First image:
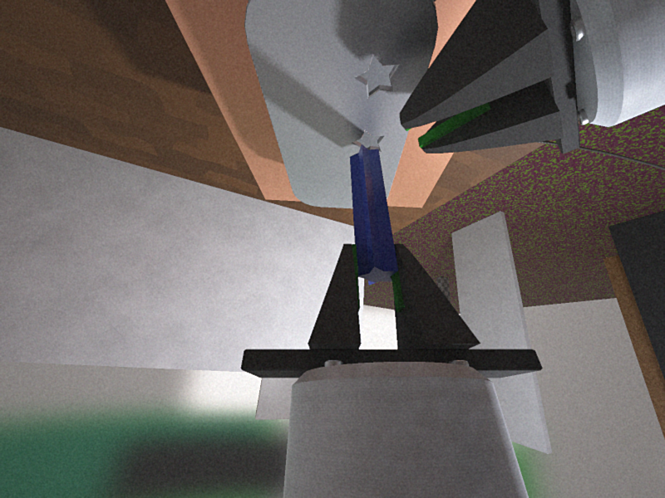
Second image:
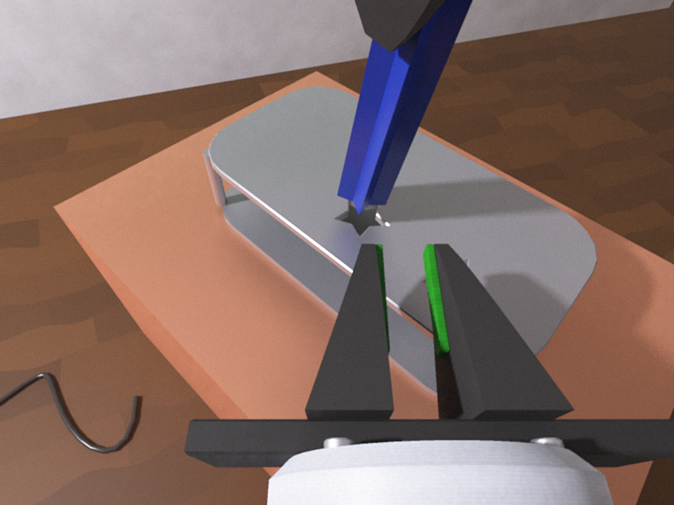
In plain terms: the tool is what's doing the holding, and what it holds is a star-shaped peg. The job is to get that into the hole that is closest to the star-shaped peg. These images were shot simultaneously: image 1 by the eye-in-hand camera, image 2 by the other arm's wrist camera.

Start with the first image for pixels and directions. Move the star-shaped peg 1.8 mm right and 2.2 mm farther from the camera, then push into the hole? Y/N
No. That move goes the wrong way. Swing the star-shaped peg's back end 6° left and 11° farther from the camera, pivoting on its leading end. Move the star-shaped peg 1.8 mm right and 2.2 mm closer to the camera. Then guide it straight in.

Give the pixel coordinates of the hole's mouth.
(368, 143)

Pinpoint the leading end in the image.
(364, 156)

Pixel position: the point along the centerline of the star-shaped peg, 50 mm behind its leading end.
(372, 226)

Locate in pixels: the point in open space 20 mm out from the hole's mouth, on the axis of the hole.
(367, 171)

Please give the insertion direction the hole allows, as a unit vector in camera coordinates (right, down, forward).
[0.08, -0.93, 0.37]

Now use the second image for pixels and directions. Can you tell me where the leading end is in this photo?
(362, 193)

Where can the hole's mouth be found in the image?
(362, 215)

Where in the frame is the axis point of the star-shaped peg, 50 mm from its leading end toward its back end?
(401, 69)

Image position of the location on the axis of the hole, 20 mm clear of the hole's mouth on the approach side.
(368, 171)

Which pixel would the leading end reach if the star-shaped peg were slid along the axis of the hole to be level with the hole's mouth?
(360, 209)

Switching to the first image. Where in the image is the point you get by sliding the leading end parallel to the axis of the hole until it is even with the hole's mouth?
(365, 146)

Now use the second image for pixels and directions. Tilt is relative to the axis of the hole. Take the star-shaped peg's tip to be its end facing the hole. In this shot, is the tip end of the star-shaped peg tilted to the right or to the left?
It's tilted to the left.

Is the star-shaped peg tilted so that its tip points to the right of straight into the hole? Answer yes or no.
no
